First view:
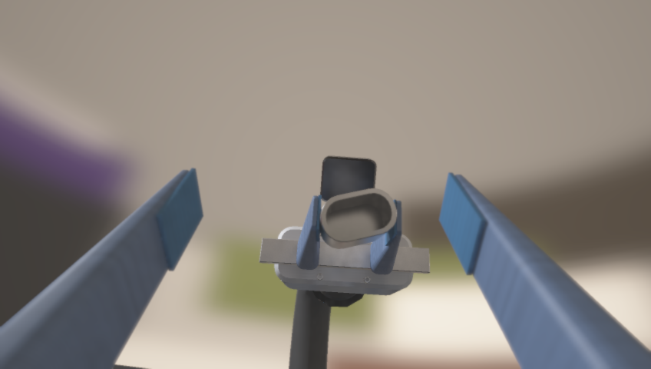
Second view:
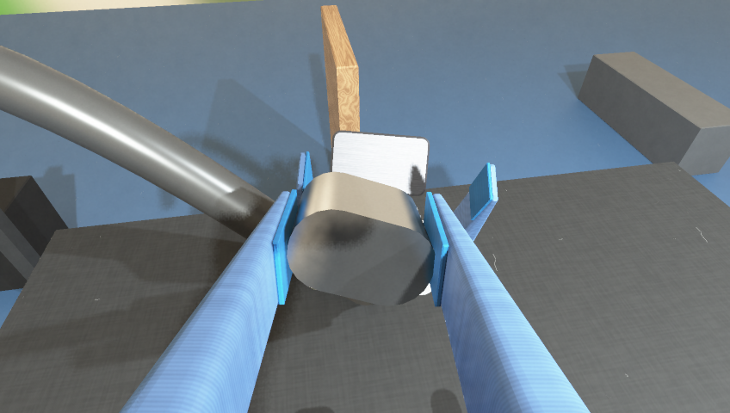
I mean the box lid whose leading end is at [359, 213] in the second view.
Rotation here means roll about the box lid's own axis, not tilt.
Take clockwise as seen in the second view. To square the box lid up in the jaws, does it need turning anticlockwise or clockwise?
anticlockwise

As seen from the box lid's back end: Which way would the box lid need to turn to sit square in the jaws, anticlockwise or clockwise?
anticlockwise

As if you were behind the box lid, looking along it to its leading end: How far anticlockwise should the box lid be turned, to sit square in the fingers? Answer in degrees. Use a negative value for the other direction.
16.6
